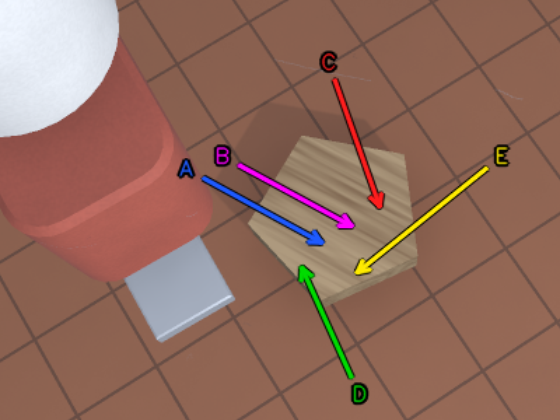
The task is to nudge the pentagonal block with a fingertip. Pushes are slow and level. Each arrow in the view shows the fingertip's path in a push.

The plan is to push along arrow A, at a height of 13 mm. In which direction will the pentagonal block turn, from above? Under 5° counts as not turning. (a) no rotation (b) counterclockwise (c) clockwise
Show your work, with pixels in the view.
The push goes from (204, 178) to (321, 242).
In the view, it goes mostly right.
The center of mass is at (339, 218).
The push's line passes below the center of mass.
Pushing right, below the center of mass, turns it counterclockwise.
Answer: b
